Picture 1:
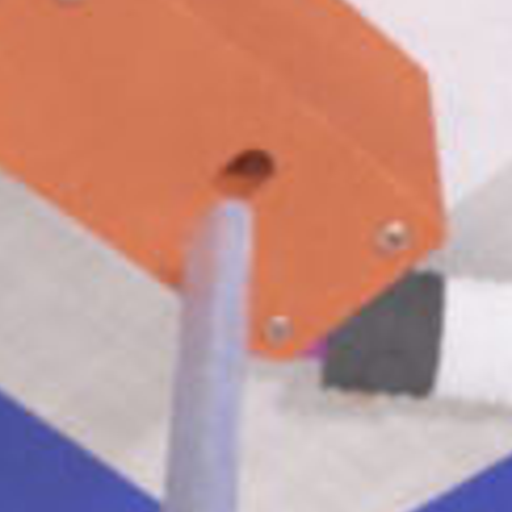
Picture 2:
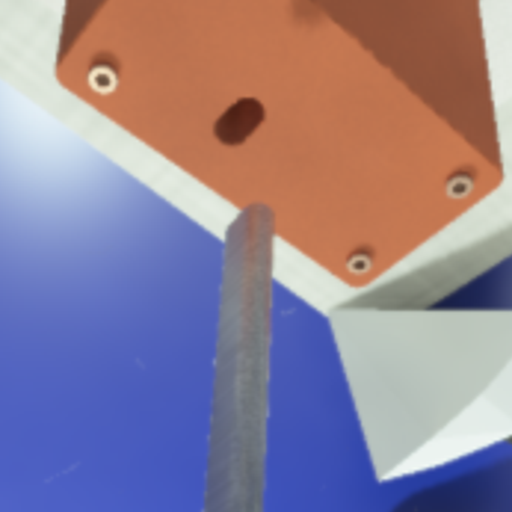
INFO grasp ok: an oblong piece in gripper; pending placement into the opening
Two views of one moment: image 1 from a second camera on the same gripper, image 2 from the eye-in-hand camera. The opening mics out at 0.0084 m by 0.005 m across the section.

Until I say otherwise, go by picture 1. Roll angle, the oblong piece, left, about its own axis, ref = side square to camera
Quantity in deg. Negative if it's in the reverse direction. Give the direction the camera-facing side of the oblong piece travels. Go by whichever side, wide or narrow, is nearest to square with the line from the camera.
-36
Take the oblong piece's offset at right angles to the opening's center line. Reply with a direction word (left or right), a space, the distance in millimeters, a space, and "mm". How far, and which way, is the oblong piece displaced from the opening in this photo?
left 2.0 mm
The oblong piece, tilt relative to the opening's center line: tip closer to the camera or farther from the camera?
Closer
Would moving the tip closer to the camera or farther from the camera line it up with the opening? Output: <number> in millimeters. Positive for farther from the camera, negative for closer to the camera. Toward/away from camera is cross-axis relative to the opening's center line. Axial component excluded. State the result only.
3.2
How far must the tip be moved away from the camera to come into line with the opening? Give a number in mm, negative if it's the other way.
3.2
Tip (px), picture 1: x=220, y=226
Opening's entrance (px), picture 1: x=244, y=176
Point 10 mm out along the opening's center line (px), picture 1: x=239, y=220
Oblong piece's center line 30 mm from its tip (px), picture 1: x=205, y=423
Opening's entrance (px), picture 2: x=239, y=122
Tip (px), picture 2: x=250, y=225
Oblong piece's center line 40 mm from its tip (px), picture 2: x=236, y=453
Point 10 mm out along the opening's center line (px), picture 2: x=238, y=172
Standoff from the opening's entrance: 16.4 mm
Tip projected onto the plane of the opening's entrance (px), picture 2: x=251, y=142
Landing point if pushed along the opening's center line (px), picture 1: x=230, y=151
